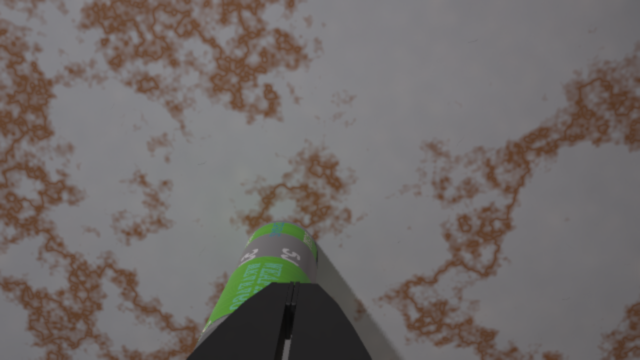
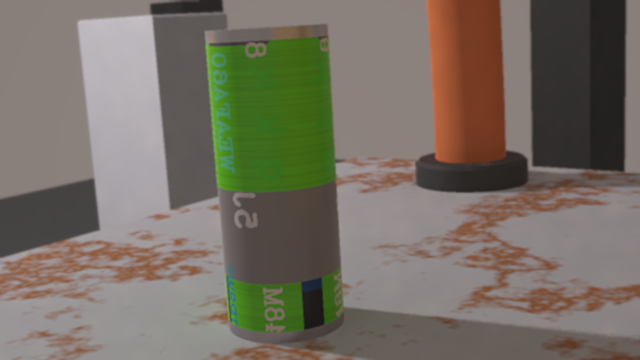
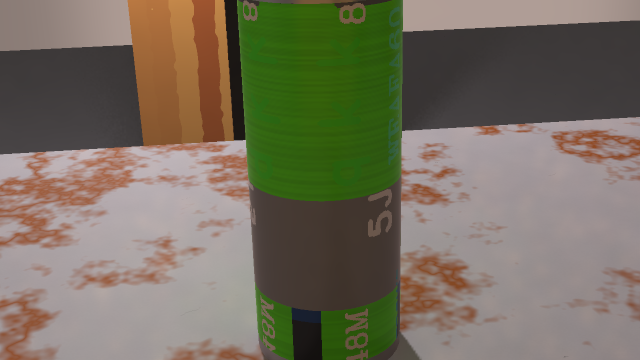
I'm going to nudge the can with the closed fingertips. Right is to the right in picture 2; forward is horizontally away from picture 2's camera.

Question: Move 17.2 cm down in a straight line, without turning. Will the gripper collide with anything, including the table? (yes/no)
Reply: no
